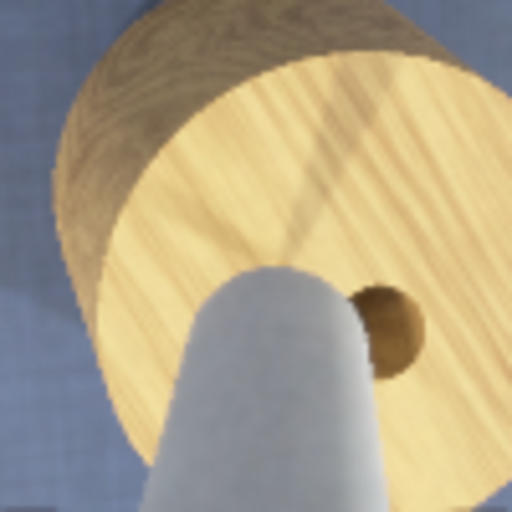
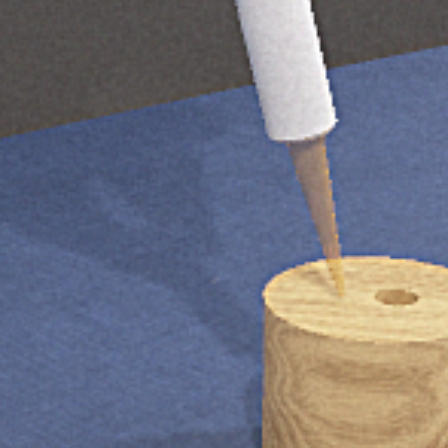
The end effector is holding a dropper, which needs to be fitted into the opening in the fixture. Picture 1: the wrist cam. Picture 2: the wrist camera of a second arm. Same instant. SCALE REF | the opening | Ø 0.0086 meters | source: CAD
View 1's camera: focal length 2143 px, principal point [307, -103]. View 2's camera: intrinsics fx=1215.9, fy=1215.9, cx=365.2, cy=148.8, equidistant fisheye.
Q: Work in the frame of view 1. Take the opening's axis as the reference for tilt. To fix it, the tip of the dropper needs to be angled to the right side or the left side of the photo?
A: It needs to be angled to the left side.

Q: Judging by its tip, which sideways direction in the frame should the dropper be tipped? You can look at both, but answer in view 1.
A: Left

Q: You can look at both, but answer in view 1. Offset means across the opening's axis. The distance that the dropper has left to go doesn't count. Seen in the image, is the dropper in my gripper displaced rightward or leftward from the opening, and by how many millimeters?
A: Leftward, 8 mm

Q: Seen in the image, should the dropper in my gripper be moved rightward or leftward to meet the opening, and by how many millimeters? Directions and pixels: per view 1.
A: Rightward, 8 mm

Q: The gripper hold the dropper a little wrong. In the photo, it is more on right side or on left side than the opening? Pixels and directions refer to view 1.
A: Left side

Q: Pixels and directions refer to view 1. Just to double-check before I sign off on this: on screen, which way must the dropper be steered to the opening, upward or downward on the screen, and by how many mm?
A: Downward, 6 mm

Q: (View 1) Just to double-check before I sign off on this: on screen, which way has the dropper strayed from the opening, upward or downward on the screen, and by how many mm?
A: Upward, 6 mm

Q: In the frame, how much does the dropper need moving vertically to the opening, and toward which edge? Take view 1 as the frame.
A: 6 mm, toward the bottom edge

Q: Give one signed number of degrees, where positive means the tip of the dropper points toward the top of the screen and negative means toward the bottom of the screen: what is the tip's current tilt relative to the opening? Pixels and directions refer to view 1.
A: -8

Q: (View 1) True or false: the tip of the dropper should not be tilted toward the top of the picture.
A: False

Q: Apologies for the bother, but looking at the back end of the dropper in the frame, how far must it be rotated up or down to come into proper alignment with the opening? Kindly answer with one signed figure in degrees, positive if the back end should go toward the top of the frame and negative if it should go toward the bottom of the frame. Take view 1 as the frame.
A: -8°
